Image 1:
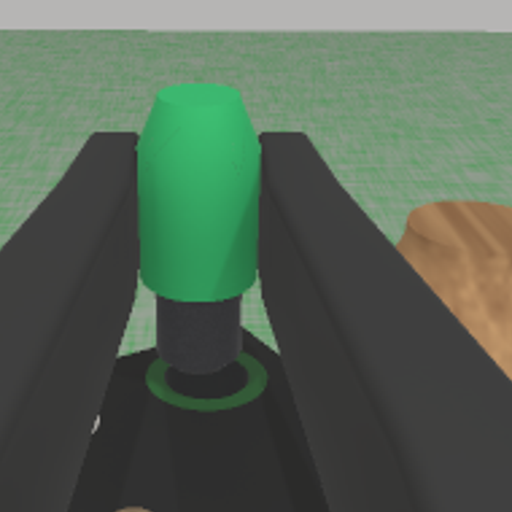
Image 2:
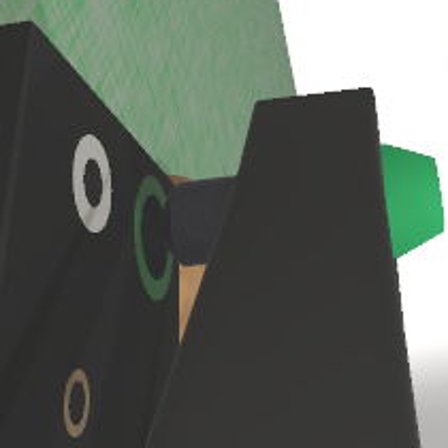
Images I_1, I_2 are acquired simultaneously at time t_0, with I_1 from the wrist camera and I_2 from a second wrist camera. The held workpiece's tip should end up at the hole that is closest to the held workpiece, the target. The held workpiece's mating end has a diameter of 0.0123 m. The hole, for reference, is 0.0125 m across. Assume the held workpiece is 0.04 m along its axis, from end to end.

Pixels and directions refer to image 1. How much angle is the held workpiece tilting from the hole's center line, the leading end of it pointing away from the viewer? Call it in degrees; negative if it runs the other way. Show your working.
If it were straight, the held workpiece would be seen about 60° from end-on
It's seen about 57° from end-on
Its back end leans 60 - 57 = 3° toward the viewer, so its leading end points away from the viewer
Final answer: +3
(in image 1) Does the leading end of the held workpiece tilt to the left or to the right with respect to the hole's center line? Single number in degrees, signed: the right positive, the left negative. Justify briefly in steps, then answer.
Leading end at (198, 357)
30 mm back along its center line: (198, 166)
If it were straight, that would be at (198, 163)
The difference has a component of 0.1 px to the left
At about 7.48 px/mm, that's 0.1 / 7.48 = 0.0 mm
Its back end leans asin(0.0 / 30) = 0° that way
Final answer: 0
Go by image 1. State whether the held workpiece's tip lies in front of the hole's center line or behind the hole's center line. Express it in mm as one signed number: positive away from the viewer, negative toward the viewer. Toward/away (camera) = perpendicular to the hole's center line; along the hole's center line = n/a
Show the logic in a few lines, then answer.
Image 1: leading end at (198, 357), hole at (206, 376)
Image 2: leading end at (171, 225), hole at (154, 236)
Let g be the gap along the axis, d the offset away from image 1's camera, and s the offset to the right in image 1
s ≈ -1.2 mm
In image 1 it looks 2.6 mm out along the axis: 0.85 g + 0.52 d = 2.6
In image 2 it looks -1.3 mm across the axis (down is positive): -0.67 d + 0.74 s = -1.3
Solving: g = 2.7 mm, d = 0.6 mm
Final answer: +0.6
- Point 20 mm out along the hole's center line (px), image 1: (207, 251)
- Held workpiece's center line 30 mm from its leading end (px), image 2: (372, 201)
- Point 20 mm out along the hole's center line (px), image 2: (287, 216)
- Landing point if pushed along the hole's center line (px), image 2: (153, 227)
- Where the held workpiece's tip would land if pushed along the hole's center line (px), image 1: (198, 374)
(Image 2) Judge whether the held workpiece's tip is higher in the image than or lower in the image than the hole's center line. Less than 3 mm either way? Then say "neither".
neither
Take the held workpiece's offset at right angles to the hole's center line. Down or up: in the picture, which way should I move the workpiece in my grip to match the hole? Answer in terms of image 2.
down
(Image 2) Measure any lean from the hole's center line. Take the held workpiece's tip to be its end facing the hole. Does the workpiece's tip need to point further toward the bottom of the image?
Yes
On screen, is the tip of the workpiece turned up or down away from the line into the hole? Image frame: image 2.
up
